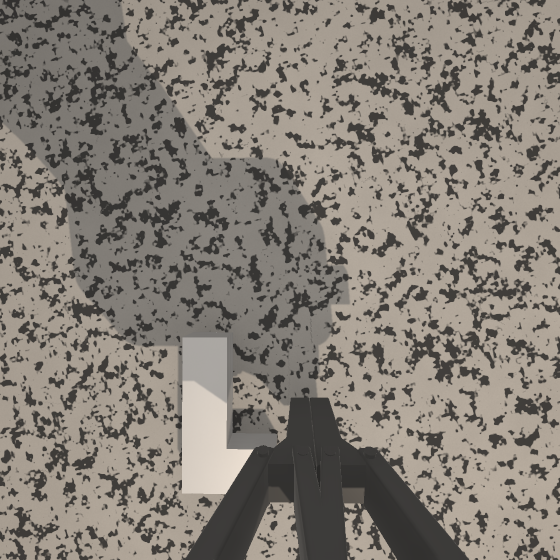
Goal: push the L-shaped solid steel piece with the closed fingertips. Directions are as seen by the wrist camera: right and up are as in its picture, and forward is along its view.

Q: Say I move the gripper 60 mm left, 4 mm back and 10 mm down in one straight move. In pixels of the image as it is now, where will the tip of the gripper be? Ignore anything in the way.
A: (187, 436)

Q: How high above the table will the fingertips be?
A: 18 mm

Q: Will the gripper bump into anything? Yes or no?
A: Yes
